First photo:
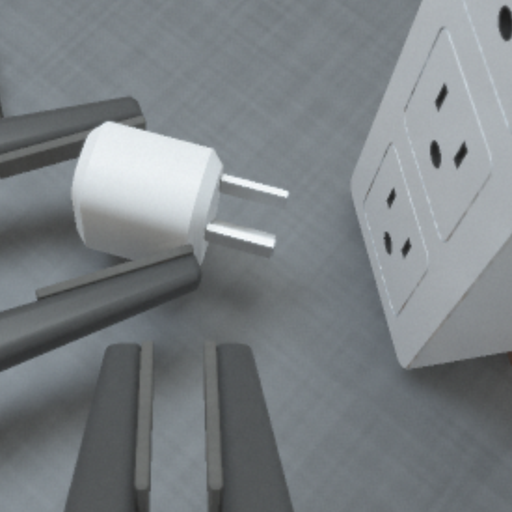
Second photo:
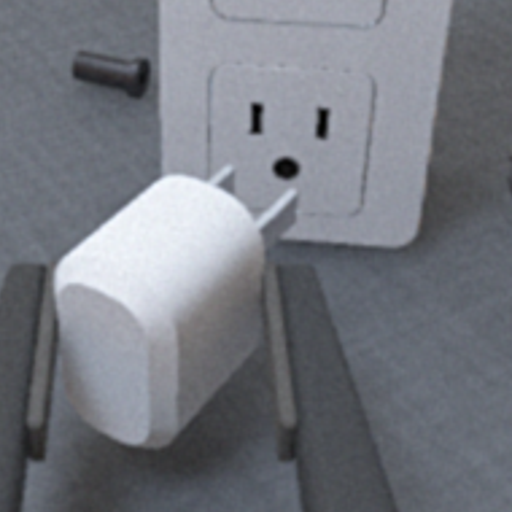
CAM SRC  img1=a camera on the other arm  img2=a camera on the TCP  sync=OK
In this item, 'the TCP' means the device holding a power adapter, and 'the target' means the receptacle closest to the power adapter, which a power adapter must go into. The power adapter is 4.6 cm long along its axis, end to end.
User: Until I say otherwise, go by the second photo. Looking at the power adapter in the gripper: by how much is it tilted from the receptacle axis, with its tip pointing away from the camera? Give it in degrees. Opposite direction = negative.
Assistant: -2
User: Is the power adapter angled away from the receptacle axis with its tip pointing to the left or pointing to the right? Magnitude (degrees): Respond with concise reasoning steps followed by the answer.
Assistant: Tip at (261, 215)
30 mm back along its center line: (164, 307)
If it were straight, that would be at (248, 327)
The difference has a component of 85.7 px to the left
At about 6.35 px/mm, that's 85.7 / 6.35 = 13.5 mm
Its tail end leans asin(13.5 / 30) = 27° that way, so its tip points to the right
Answer: right, 27 degrees
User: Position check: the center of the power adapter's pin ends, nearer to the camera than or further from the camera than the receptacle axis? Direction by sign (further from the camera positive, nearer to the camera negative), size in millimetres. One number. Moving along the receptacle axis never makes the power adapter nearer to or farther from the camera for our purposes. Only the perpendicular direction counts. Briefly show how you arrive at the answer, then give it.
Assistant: The second photo: tip at (261, 215), receptacle at (287, 143)
The first photo: tip at (278, 234), receptacle at (393, 232)
Let g be the gap along the axis, d the offset away from the second photo's camera, and s the offset to the right in the second photo
s ≈ -3.4 mm
In the second photo it looks 13.1 mm out along the axis: 0.53 g + 0.85 d + 0.01 s = 13.1
In the first photo it looks 25.6 mm out along the axis: 0.95 g + 0.29 d - 0.1 s = 25.6
Solving: g = 27.0 mm, d = -1.4 mm
Answer: -1.4
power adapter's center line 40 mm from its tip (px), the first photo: (110, 189)
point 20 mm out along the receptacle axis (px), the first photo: (309, 246)
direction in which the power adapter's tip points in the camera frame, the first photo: [0.96, 0.26, -0.08]
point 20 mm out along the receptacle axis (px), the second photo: (282, 201)
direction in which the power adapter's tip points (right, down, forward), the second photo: [0.57, -0.47, 0.67]
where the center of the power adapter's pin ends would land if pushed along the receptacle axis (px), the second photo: (271, 135)
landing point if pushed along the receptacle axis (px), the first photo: (391, 216)
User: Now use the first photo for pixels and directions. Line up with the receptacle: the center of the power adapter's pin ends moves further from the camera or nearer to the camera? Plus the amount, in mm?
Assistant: further, 0.2 mm
